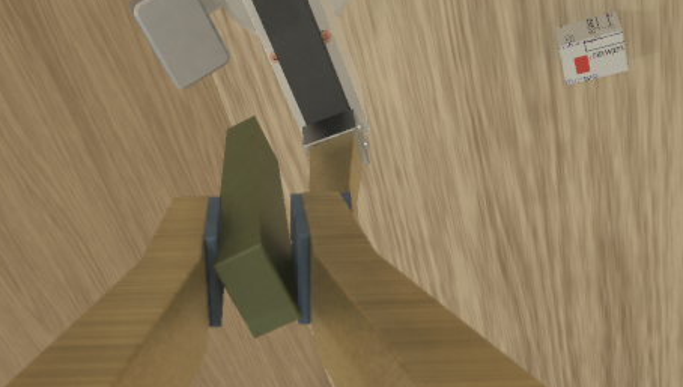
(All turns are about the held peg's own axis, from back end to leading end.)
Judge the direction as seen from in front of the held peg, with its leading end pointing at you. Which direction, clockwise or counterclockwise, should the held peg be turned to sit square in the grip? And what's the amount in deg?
counterclockwise, 25 degrees
